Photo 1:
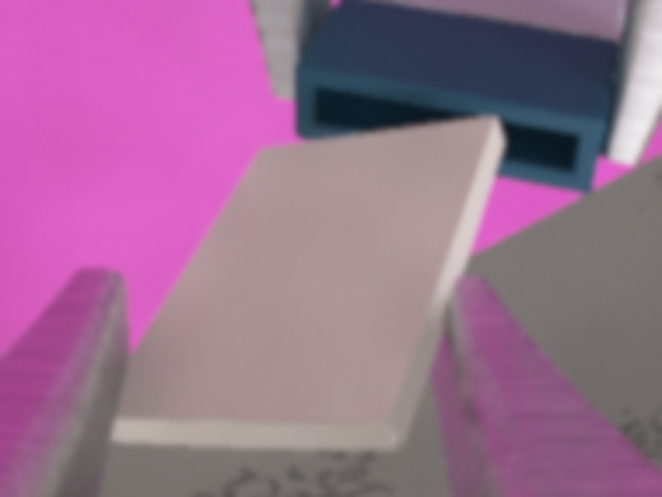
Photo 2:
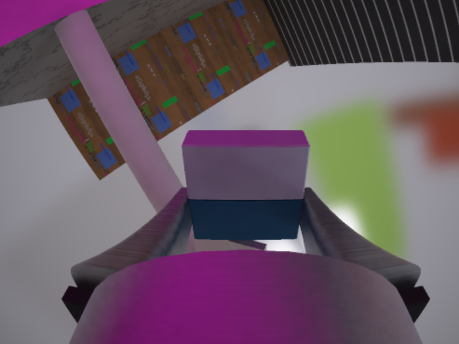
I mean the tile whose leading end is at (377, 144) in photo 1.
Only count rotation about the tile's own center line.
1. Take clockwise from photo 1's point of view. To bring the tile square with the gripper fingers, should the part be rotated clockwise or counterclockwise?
clockwise
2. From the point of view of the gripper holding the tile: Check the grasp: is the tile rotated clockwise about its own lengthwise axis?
no
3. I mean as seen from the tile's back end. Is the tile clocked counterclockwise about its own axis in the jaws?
yes
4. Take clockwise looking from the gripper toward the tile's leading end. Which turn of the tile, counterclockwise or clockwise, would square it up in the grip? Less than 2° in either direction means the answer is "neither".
clockwise
